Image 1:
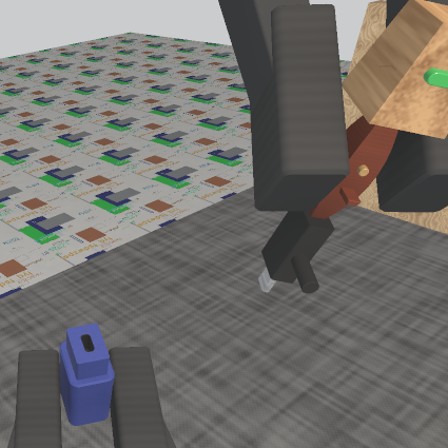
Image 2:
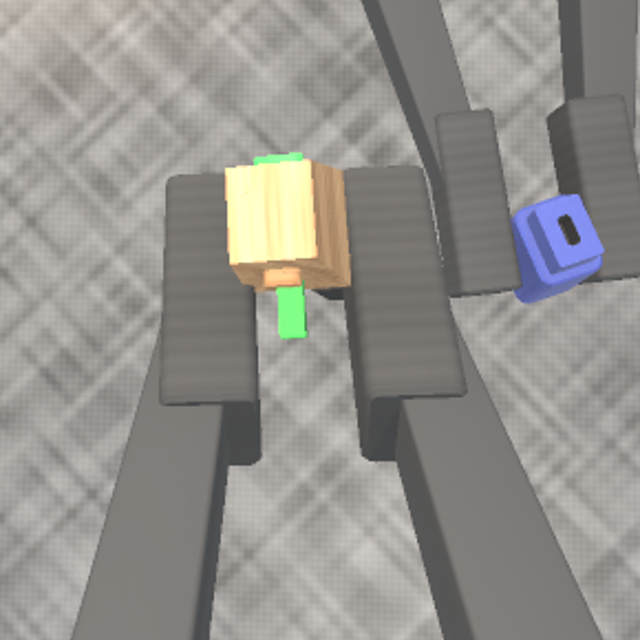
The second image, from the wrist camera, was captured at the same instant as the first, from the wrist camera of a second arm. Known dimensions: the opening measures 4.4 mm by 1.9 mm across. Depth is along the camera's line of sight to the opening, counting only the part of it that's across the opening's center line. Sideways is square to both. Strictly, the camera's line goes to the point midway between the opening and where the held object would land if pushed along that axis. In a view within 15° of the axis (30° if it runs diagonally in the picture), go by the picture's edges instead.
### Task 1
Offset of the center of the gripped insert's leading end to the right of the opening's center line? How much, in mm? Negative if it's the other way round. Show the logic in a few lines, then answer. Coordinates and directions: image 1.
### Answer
Tip at (263, 285), opening at (87, 342)
Gap along the axis ≈ 11.4 mm
Pushed straight in, it lands at (246, 322)
Its miss has a component of 148.5 px to the right
Scale that way ≈ 5.02 px/mm
Offset = 148.5 / 5.02 = 29.6 mm
=> 29.6
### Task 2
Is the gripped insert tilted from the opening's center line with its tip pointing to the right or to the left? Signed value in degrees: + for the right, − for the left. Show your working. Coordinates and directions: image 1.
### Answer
Tip at (263, 285)
30 mm back along its center line: (365, 143)
If it were straight, that would be at (325, 145)
The difference has a component of 42.1 px to the right
At about 7.57 px/mm, that's 42.1 / 7.57 = 5.6 mm
Its back end leans asin(5.6 / 30) = 11° that way, so its tip points to the left
=> -11
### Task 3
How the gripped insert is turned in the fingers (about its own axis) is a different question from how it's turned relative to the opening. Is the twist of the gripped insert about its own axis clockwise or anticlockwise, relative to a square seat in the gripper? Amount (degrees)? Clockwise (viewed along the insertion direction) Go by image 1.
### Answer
0°
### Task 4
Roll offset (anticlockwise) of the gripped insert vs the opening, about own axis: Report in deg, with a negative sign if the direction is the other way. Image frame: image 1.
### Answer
-17
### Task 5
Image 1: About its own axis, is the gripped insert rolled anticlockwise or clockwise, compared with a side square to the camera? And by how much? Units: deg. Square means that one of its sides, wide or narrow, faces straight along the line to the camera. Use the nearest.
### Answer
anticlockwise, 34°
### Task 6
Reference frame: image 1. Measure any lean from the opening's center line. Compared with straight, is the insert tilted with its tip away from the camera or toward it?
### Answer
It's tilted with its tip toward the camera.
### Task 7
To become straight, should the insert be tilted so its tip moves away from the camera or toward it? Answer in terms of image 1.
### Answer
It should be tilted so its tip moves away from the camera.
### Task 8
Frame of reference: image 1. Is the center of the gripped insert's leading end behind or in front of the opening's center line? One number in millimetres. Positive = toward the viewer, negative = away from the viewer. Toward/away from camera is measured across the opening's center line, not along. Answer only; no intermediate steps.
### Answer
-15.6
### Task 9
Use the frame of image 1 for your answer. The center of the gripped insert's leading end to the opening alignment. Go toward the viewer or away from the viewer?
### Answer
toward
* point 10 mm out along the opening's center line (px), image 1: (89, 311)
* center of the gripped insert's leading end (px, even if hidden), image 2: (347, 272)
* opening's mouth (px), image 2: (569, 229)
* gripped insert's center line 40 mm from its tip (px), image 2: (286, 224)
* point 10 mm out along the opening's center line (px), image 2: (587, 213)
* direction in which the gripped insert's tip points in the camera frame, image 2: [0.28, 0.26, 0.92]
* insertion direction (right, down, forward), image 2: [0.08, 0.33, 0.94]
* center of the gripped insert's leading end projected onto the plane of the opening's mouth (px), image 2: (343, 287)
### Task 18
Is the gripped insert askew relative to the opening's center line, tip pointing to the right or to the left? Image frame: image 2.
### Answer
right
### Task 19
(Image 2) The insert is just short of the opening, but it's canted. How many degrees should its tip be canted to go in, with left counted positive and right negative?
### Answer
+12°
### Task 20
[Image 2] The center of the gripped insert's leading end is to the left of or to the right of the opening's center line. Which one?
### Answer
left
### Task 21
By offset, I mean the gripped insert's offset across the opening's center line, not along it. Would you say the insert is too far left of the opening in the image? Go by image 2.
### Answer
Yes
